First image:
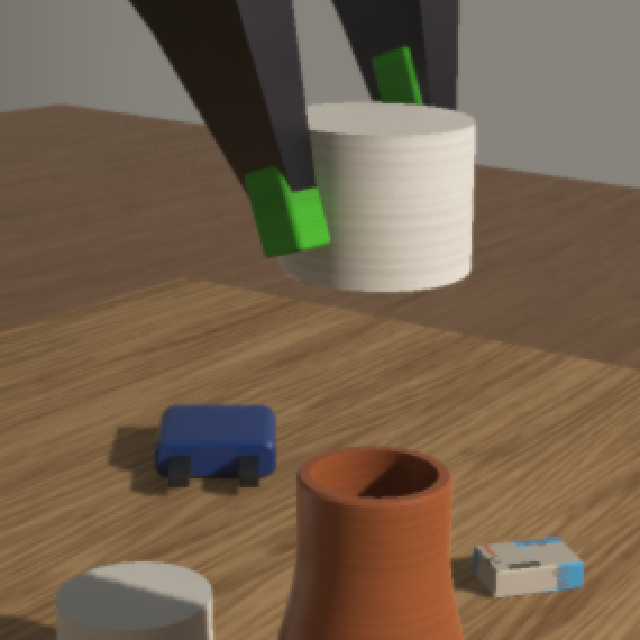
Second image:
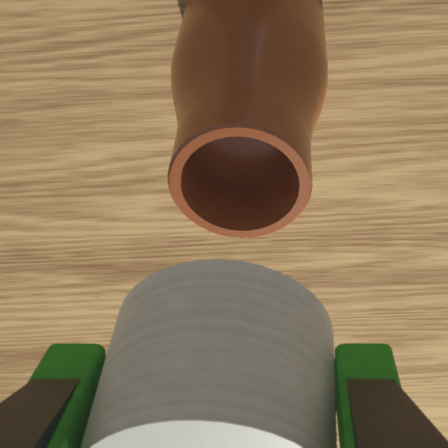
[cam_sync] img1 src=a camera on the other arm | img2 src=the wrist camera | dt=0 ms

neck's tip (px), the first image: (375, 472)
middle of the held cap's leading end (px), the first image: (375, 266)
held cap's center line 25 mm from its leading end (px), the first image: (377, 132)
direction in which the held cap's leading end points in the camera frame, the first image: [-0.04, 0.93, 0.36]
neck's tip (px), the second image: (240, 186)
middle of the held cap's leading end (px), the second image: (226, 335)
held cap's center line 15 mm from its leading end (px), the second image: (216, 414)
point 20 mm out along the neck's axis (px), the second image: (234, 251)
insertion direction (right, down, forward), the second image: [0.00, -0.66, 0.75]
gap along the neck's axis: 41 mm
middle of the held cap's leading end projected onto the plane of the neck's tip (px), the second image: (239, 182)
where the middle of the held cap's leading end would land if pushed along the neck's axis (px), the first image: (371, 471)
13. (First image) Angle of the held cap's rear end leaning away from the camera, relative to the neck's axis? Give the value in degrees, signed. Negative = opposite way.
-1.0
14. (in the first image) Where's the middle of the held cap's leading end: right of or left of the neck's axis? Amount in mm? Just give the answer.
left, 1 mm
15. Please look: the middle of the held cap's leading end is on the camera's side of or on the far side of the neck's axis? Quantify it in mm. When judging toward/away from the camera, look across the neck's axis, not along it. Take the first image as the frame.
far side, 1 mm
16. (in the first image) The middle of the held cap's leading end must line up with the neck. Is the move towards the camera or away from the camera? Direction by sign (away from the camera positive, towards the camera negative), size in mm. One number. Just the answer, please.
-1
